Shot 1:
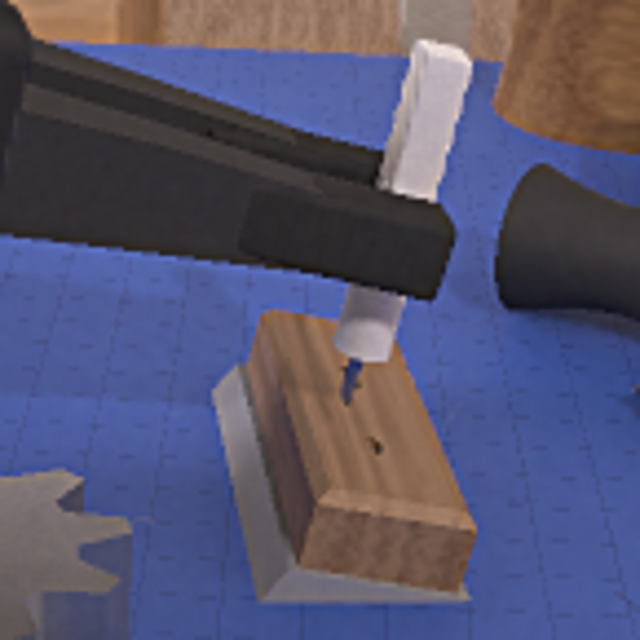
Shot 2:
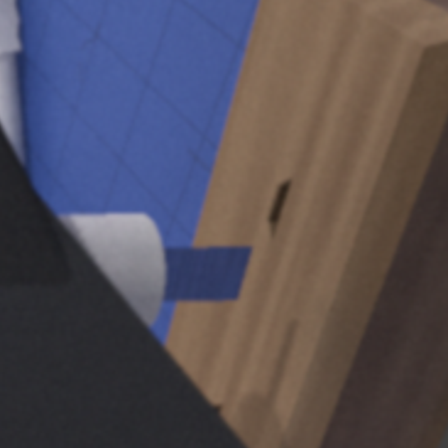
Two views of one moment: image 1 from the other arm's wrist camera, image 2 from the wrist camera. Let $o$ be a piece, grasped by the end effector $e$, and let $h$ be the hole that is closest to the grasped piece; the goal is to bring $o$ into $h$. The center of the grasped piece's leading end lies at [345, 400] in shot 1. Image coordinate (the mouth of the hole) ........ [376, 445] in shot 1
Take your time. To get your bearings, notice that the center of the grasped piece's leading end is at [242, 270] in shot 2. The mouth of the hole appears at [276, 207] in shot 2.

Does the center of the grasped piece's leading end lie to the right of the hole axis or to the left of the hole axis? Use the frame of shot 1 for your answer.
left
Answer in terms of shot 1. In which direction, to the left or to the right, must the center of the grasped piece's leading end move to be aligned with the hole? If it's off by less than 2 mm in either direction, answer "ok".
right
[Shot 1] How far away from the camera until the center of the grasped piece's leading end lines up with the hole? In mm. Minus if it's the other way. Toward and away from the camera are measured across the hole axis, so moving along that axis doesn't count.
-0.6
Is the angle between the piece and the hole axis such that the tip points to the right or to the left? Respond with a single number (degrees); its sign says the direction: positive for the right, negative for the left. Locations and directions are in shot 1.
-1
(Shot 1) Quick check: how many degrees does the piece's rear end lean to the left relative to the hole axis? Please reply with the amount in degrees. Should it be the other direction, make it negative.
-1
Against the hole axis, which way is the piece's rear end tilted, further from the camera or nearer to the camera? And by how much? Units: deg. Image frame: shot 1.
further, 1°
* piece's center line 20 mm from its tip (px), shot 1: [389, 247]
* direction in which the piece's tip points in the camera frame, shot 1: [-0.21, 0.91, 0.36]
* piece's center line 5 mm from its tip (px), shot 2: [167, 271]
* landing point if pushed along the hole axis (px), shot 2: [306, 268]
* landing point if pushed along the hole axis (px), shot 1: [337, 432]
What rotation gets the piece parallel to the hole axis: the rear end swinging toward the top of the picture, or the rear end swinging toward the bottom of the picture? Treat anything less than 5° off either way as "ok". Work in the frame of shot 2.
ok
